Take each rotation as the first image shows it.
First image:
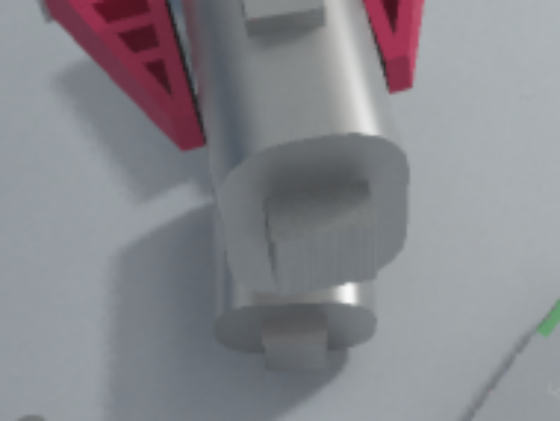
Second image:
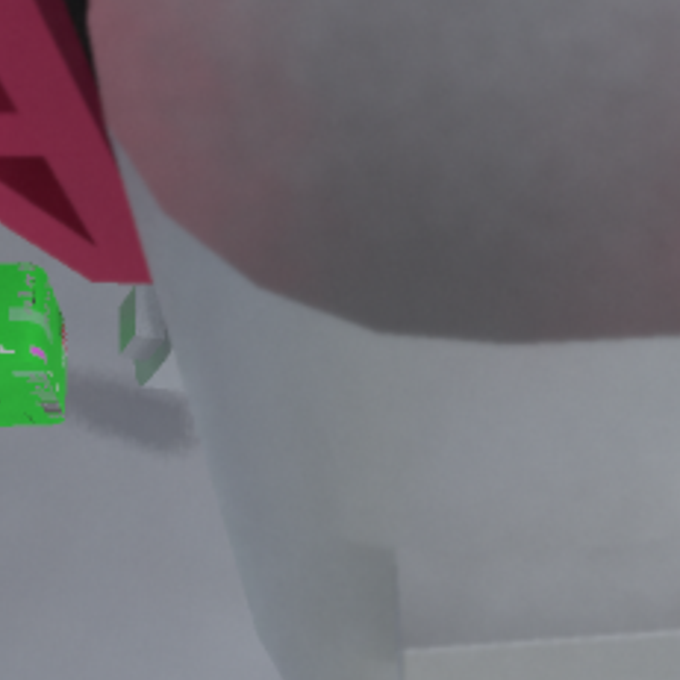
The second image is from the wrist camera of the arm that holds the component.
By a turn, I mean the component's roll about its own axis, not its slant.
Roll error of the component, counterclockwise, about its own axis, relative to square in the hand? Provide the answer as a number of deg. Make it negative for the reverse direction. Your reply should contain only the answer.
-5

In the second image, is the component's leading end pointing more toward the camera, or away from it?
away

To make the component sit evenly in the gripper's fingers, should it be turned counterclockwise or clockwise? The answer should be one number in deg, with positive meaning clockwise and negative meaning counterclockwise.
-5
